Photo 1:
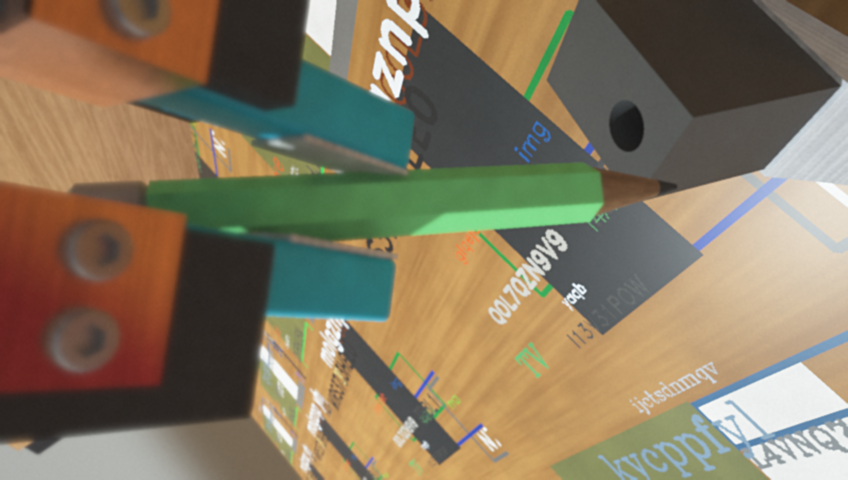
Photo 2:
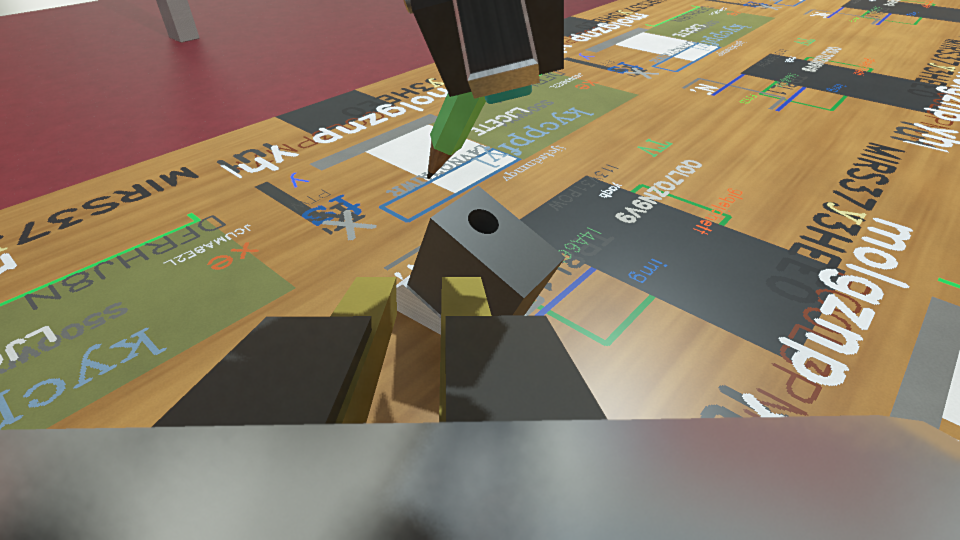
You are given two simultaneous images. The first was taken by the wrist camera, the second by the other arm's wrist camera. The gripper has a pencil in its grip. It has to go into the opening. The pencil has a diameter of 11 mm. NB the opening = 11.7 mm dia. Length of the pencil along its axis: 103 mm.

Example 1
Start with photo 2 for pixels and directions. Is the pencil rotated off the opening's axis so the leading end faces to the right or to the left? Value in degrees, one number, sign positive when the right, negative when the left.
-6
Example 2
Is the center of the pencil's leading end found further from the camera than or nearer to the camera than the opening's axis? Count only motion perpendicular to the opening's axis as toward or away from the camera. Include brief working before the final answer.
Photo 2: leading end at (428, 178), opening at (483, 221)
Photo 1: leading end at (675, 186), opening at (625, 126)
Let g be the gap along the axis, d the offset away from photo 2's camera, and s the offset to the right in photo 2
s ≈ -23.7 mm
In photo 2 it looks 5.4 mm out along the axis: 0.71 g + 0.7 d + 0.06 s = 5.4
In photo 1 it looks 13.2 mm across the axis (down is positive): 0.89 d - 0.46 s = 13.2
Solving: g = 7.1 mm, d = 2.6 mm
Answer: Further
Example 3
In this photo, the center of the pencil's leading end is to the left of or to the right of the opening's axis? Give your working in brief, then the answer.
Leading end at (428, 178), opening at (483, 221)
Gap along the axis ≈ 6.9 mm
Pushed straight in, it lands at (424, 191)
Its miss has a component of 66.2 px to the left
Scale that way ≈ 2.8 px/mm
Offset = 66.2 / 2.8 = 23.6 mm
Answer: Left
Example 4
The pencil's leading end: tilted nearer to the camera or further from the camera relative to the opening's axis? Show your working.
Leading end at (428, 178)
30 mm back along its center line: (456, 119)
If it were straight, that would be at (450, 108)
The difference has a component of 7.3 px nearer to the camera
At about 1.97 px/mm, that's 7.3 / 1.97 = 3.7 mm
Its rear end leans asin(3.7 / 30) = 7° that way, so its leading end points further from the camera
Answer: Further
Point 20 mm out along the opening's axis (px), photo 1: (550, 142)
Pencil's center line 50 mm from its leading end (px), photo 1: (429, 201)
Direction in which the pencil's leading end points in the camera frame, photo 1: [0.95, -0.08, 0.31]
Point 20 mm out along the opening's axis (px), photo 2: (501, 182)
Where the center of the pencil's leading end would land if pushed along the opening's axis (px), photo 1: (703, 179)
